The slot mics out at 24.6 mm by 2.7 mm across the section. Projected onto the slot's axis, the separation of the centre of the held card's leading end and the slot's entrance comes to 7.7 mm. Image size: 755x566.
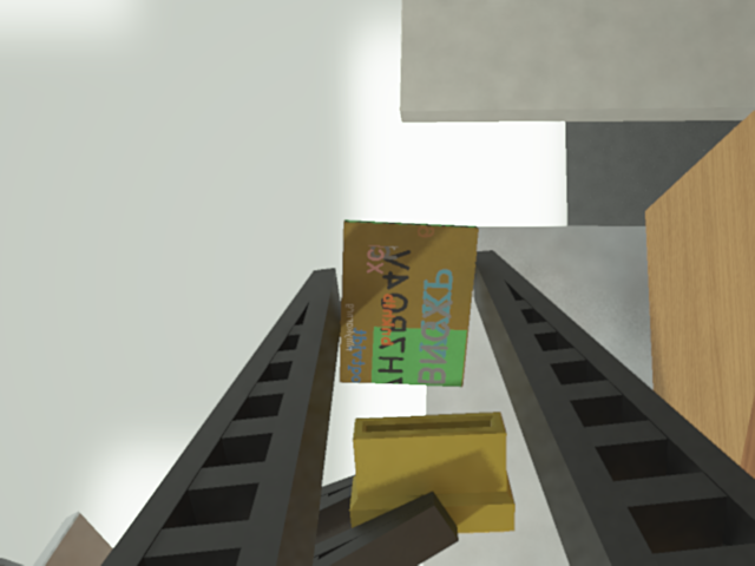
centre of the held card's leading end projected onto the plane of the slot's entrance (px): (403, 416)

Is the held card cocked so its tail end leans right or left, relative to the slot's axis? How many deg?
right, 6°

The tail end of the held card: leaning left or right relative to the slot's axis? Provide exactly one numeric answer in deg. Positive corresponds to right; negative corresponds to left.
6
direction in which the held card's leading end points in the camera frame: [-0.05, 0.94, 0.35]

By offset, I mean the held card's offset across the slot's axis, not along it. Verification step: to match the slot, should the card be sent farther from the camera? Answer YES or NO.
NO

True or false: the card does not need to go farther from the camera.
True
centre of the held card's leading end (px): (401, 382)

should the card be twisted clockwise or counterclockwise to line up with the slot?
clockwise
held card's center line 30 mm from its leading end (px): (410, 234)
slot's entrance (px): (428, 423)
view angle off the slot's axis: 57°
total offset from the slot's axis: 5.7 mm
